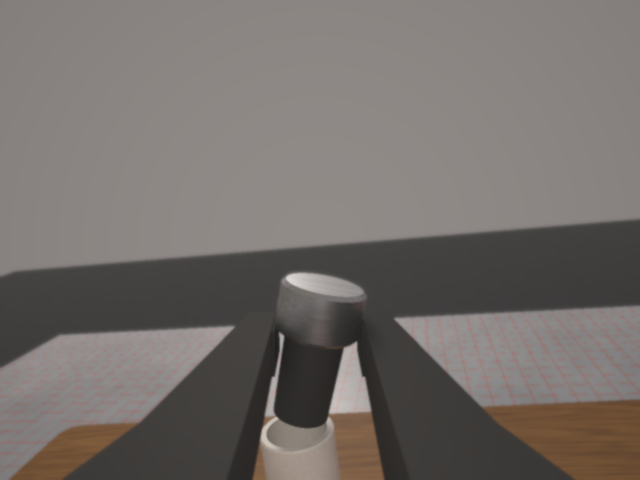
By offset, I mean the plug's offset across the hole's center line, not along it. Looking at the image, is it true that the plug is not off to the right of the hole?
No
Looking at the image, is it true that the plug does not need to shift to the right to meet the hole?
Yes
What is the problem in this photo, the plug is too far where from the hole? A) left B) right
B
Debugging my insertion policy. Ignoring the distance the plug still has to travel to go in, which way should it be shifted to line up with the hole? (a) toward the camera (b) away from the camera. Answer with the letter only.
a
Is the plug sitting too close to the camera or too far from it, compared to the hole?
Too far
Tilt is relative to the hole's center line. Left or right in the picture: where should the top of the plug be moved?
Left
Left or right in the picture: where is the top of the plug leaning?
Right
